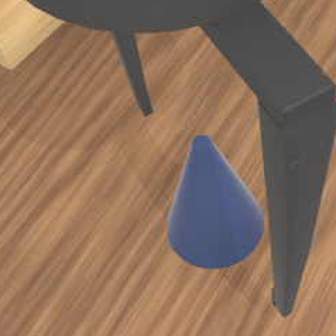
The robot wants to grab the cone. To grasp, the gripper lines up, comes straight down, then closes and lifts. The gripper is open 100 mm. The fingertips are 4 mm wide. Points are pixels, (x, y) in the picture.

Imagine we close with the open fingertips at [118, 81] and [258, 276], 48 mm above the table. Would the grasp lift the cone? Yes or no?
No
